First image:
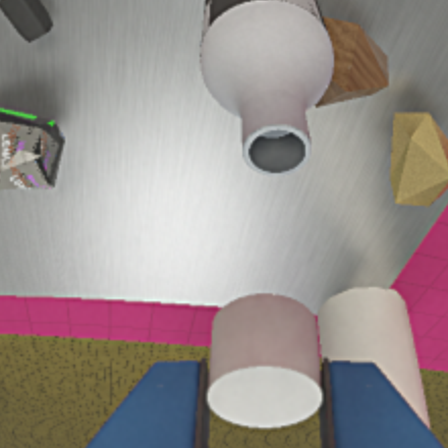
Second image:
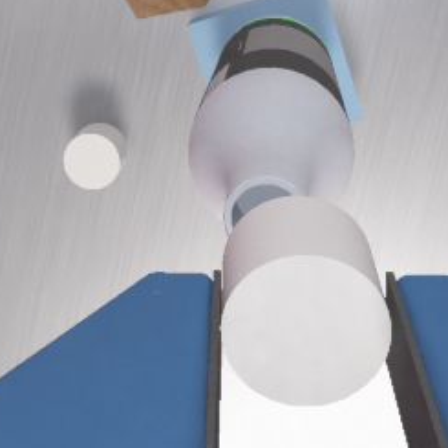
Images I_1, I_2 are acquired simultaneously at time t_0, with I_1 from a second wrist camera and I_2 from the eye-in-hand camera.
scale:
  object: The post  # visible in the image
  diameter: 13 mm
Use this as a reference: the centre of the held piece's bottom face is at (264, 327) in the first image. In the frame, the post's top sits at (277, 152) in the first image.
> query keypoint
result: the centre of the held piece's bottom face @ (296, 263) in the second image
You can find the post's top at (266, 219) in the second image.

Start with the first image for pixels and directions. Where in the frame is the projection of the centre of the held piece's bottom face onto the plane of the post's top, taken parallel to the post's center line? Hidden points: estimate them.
(255, 180)

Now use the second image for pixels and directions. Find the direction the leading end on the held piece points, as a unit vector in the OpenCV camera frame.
[0.06, -0.23, 0.97]

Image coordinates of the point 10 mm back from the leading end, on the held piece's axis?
(303, 313)

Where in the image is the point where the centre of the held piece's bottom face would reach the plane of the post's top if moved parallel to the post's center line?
(293, 172)

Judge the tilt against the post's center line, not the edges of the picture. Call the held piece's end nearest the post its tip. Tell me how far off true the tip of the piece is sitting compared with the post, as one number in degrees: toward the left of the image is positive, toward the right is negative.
3°

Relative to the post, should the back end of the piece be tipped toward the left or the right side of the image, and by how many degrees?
Toward the left side, 3 degrees

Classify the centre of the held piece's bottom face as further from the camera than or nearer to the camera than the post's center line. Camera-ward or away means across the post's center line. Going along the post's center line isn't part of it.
nearer

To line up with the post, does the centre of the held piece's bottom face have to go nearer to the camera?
no

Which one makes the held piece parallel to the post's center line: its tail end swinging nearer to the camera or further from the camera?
nearer

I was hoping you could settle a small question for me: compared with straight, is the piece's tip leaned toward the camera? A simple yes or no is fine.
Yes

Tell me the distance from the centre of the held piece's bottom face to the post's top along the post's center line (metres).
0.0349 m

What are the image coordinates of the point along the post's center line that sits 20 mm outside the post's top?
(263, 272)
